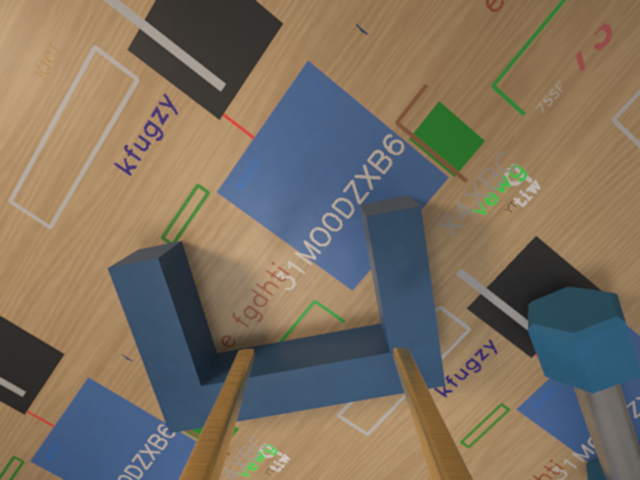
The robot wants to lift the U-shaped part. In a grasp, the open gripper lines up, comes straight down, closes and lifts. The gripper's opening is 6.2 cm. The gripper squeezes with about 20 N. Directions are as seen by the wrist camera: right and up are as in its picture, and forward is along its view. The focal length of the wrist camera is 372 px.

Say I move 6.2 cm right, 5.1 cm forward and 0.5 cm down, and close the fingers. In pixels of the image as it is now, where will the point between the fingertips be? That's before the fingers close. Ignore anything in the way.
[428, 334]

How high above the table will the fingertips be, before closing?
2.7 cm

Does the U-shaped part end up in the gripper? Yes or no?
Yes

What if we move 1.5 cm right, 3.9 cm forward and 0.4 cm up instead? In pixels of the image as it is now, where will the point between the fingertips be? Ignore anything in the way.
[349, 325]

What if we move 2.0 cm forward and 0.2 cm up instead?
[323, 337]

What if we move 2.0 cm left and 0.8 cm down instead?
[278, 371]

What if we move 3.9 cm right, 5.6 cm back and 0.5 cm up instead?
[458, 393]
